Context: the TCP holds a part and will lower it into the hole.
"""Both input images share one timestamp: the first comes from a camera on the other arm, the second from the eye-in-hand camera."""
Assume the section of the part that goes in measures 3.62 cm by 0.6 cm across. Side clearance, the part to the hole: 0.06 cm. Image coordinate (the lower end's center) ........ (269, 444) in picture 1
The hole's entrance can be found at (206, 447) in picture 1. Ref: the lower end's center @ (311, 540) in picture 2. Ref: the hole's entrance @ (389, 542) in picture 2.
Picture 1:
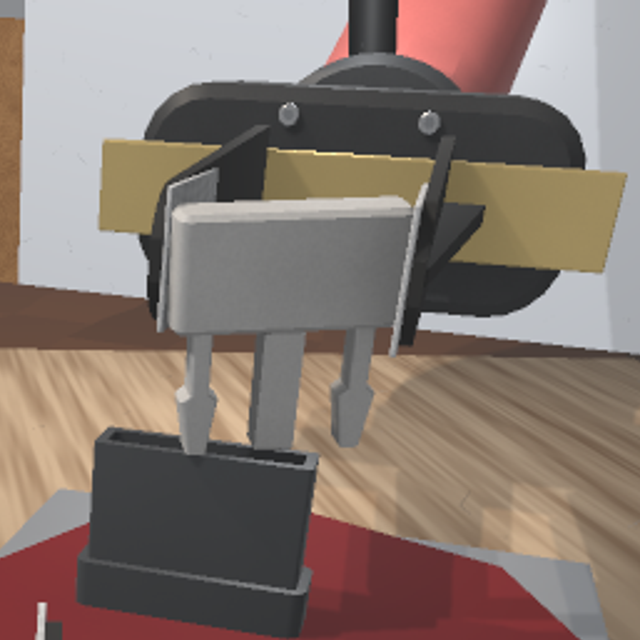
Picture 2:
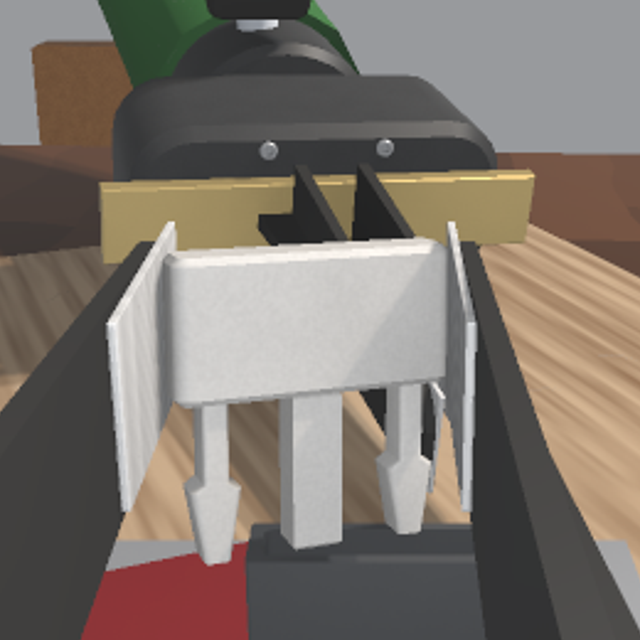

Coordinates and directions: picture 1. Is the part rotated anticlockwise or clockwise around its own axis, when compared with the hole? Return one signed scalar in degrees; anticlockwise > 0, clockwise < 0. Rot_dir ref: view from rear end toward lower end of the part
+23
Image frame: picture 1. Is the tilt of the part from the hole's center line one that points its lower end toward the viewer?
No
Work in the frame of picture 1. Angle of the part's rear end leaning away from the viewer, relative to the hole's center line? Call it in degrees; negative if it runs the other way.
-9
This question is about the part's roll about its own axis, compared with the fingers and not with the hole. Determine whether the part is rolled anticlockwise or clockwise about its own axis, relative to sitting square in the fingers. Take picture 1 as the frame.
Anticlockwise
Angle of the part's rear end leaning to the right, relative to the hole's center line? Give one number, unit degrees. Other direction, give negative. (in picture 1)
-1
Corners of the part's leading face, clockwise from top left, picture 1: (180, 441), (349, 433), (358, 446), (186, 455)
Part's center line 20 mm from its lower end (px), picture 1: (280, 339)
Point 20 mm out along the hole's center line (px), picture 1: (217, 339)
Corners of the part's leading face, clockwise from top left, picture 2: (195, 549), (405, 517), (422, 531), (206, 565)
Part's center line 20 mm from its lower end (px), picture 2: (310, 406)
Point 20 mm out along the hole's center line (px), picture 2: (389, 418)
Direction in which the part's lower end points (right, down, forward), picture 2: [0.00, 0.98, 0.19]
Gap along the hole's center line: 2 mm
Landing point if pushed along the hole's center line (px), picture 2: (311, 549)
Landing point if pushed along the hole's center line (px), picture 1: (268, 452)
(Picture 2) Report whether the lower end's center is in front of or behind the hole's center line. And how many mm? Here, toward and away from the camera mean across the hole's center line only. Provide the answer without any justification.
2 mm in front
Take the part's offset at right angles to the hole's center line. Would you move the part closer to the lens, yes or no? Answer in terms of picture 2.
No
